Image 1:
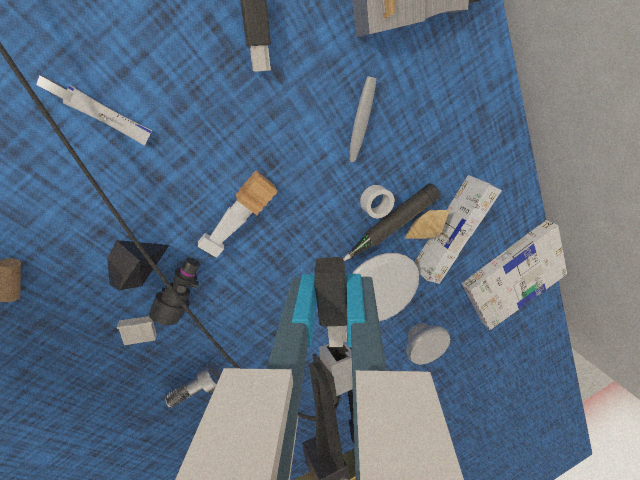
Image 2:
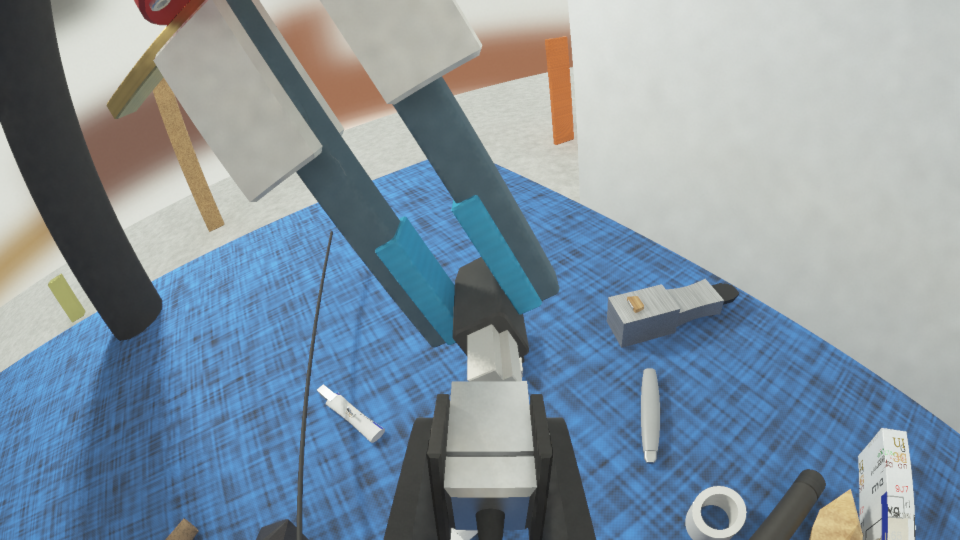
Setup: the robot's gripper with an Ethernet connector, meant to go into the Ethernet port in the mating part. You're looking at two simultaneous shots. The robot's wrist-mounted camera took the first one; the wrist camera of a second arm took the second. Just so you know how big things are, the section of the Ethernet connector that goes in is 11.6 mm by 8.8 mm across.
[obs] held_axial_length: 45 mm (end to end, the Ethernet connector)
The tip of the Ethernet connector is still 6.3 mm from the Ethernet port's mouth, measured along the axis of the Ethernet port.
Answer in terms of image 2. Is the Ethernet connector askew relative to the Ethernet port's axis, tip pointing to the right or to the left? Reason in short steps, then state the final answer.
Tip at (494, 391)
30 mm back along its center line: (489, 308)
If it were straight, that would be at (493, 308)
The difference has a component of 4.0 px to the left
At about 3.77 px/mm, that's 4.0 / 3.77 = 1.1 mm
Its rear end leans asin(1.1 / 30) = 2° that way, so its tip points to the right
Answer: Right

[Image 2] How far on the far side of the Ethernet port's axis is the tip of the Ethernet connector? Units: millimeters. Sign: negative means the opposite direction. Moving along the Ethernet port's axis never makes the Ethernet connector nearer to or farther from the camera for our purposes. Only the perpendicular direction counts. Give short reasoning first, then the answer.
Image 2: tip at (494, 391), Ethernet port at (489, 406)
Image 1: tip at (336, 338), Ethernet port at (337, 351)
Let g be the gap along the axis, d the offset away from image 2's camera, and s the offset to the right in image 2
s ≈ 1.2 mm
In image 2 it looks 3.3 mm out along the axis: 0.76 g - 0.65 d + 0.01 s = 3.3
In image 1 it looks 6.3 mm out along the axis: 0.7 g + 0.64 d + 0.3 s = 6.3
Solving: g = 6.3 mm, d = 2.4 mm
Answer: 2.4

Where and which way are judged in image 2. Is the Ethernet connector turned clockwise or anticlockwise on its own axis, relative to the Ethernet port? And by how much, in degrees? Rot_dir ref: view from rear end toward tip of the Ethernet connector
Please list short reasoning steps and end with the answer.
Across its tip, its midline runs from (476, 398) to (513, 384)
Matched to the Ethernet port, that would run from (474, 392) to (515, 390)
So it's rolled about 29° clockwise
Answer: Clockwise, 29°
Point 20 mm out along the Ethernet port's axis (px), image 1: (335, 321)
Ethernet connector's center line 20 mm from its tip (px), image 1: (333, 308)
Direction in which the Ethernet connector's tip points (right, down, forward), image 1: [0.11, 0.89, 0.45]
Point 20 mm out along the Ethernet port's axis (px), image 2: (488, 341)
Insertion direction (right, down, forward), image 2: [0.01, 0.53, -0.85]
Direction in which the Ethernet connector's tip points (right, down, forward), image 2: [0.04, 0.53, -0.85]
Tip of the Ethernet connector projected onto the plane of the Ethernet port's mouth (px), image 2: (495, 414)
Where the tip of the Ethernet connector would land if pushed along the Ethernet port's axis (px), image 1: (336, 347)

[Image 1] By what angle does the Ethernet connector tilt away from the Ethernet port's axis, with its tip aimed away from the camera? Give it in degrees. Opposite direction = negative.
1

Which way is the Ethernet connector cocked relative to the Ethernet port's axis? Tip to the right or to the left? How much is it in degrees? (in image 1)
Right, 2°

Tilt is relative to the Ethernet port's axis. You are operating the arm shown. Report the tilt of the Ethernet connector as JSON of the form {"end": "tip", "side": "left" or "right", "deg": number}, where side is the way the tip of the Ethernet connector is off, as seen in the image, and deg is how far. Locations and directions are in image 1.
{"end": "tip", "side": "right", "deg": 2}
